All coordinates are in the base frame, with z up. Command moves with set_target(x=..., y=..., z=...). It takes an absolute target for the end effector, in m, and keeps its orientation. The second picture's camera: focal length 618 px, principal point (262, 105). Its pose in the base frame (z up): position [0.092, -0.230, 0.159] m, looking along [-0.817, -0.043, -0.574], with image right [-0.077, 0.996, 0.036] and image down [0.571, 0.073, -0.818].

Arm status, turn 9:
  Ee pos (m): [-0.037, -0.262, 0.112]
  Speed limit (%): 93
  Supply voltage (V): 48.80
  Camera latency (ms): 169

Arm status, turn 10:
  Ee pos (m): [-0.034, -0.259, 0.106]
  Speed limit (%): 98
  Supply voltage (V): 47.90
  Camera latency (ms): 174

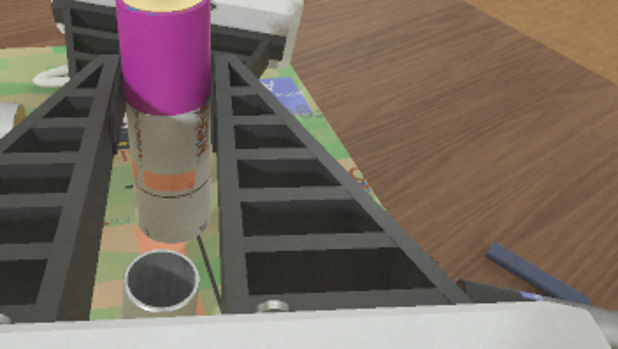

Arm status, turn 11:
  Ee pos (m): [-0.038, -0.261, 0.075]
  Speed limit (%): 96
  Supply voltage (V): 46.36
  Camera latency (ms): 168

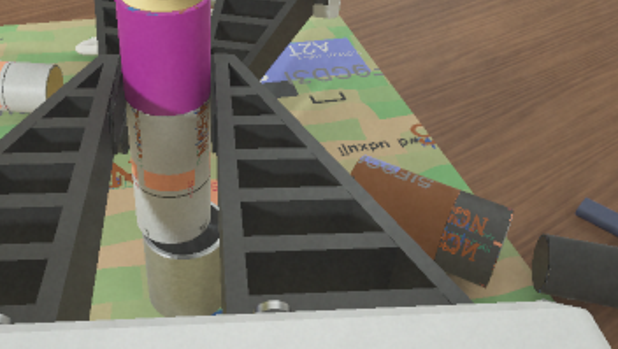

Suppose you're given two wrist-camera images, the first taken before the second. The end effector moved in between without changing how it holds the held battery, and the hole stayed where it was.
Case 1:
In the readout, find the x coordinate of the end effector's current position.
-0.038

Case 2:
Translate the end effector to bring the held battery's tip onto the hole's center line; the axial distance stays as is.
set_target(x=-0.035, y=-0.257, z=0.075)

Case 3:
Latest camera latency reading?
168 ms
